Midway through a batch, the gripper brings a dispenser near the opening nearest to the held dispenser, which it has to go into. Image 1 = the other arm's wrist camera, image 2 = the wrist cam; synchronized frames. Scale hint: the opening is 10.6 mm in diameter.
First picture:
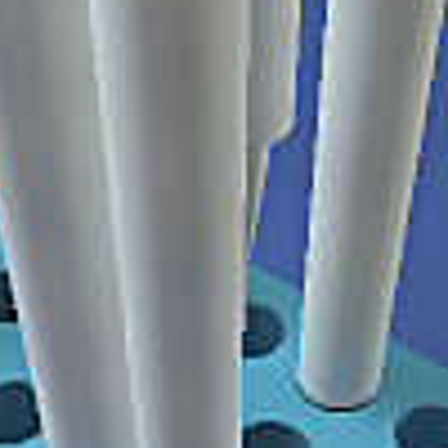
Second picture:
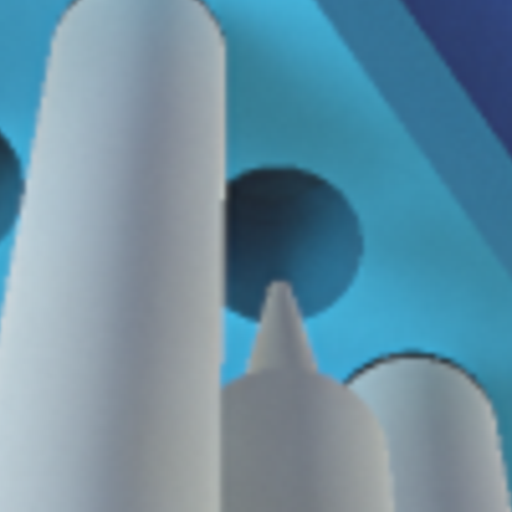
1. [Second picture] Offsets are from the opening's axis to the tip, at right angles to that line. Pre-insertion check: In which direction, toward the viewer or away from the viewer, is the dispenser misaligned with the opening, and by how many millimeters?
Toward the viewer, 2 mm
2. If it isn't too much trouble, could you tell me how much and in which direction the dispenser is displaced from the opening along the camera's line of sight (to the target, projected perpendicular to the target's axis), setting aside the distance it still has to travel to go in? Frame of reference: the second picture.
2 mm toward the camera
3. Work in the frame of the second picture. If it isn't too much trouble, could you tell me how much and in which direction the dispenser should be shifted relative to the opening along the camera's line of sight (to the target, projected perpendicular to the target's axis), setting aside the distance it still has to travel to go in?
2 mm away from the camera
